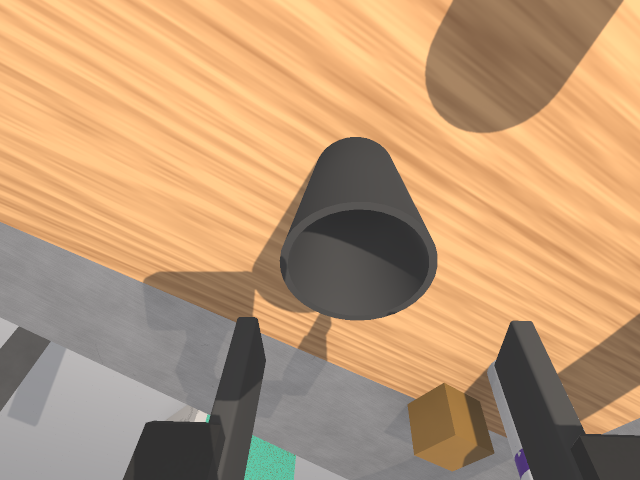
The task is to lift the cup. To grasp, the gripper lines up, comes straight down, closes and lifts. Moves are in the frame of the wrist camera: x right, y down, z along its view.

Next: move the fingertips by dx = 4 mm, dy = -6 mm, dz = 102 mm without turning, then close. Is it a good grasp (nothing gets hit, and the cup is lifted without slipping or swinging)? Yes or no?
No

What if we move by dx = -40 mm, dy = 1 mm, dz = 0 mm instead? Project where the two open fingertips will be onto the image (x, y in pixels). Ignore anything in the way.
[126, 341] and [360, 345]

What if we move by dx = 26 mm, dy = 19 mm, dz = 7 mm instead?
[347, 394] and [574, 400]

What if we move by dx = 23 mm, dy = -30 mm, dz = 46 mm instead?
[333, 240] and [505, 240]
